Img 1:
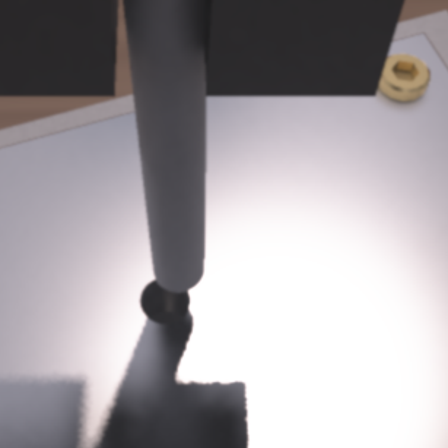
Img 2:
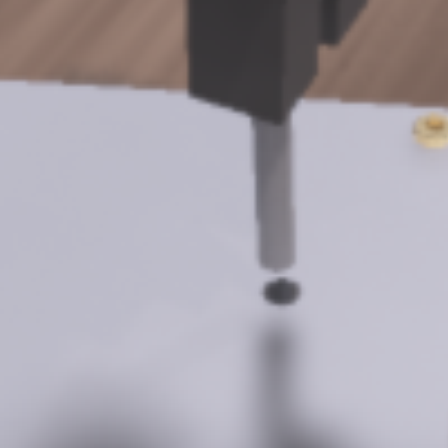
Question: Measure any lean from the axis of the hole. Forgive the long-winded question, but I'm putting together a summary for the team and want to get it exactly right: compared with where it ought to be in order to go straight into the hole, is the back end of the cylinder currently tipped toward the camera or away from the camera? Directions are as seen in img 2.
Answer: Away
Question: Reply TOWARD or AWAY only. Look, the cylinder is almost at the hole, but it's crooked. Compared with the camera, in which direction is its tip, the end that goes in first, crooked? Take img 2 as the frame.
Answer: TOWARD
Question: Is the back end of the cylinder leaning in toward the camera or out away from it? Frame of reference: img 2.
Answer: away
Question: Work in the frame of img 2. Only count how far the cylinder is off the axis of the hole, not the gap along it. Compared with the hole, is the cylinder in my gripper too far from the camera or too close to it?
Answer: It's too close to the camera.
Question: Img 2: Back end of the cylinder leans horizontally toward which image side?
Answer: Left
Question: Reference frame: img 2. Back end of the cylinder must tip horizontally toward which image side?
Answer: Right
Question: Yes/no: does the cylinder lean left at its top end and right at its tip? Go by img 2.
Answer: yes
